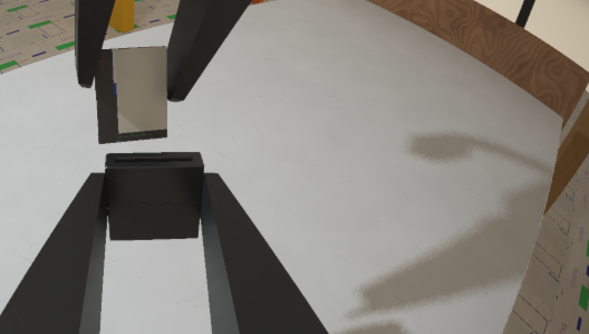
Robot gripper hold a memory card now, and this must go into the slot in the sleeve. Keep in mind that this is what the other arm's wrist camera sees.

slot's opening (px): x=154, y=159
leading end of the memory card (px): x=133, y=140
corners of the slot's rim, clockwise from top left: x=116, y=157, x=191, y=156, x=192, y=160, x=115, y=161
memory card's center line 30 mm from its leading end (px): x=130, y=53
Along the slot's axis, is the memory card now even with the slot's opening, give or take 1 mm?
yes
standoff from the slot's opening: 0 mm
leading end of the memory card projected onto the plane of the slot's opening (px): x=133, y=141
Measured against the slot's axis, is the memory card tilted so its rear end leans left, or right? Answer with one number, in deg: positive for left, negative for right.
1
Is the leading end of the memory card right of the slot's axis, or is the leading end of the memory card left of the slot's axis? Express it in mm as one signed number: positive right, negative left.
-7
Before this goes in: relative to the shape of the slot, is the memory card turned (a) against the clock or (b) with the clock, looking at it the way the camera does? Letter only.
a
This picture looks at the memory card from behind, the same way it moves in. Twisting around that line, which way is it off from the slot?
Counterclockwise.
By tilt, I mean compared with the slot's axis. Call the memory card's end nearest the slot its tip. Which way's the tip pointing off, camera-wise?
Toward the camera.
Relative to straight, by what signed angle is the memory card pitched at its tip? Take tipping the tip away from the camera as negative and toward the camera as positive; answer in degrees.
+8°
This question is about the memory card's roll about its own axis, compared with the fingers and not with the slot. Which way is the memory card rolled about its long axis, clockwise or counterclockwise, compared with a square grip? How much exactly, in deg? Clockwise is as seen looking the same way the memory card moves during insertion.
clockwise, 3°
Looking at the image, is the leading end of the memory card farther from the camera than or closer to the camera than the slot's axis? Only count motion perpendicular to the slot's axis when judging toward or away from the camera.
farther
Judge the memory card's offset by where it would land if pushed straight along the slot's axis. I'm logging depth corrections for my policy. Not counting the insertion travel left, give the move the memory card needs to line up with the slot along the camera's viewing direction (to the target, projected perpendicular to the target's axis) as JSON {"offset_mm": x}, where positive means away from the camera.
{"offset_mm": -13}
